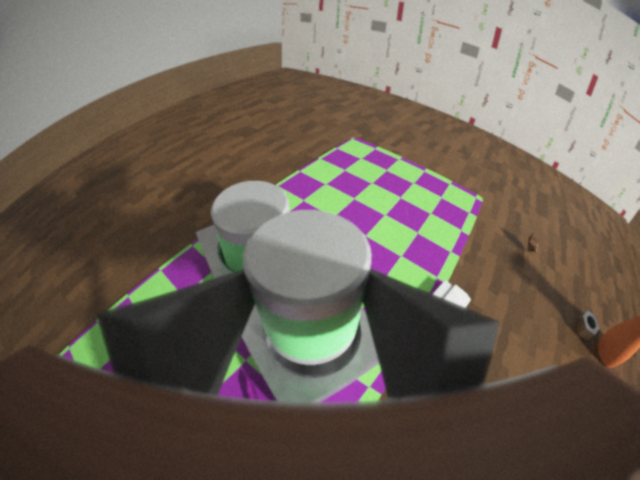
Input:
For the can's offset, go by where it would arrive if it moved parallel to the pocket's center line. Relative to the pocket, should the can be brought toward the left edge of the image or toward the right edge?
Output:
It should be brought toward the right edge.
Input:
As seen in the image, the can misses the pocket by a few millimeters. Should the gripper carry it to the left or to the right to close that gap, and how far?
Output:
To the right, 1.0 mm
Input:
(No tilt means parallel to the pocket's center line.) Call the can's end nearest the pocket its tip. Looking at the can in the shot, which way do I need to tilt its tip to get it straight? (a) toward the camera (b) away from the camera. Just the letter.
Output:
b
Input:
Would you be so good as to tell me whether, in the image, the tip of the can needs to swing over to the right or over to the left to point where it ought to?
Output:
It needs to swing 3° over to the left.
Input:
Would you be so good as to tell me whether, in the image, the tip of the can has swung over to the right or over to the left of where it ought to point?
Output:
It has swung 3° over to the right.
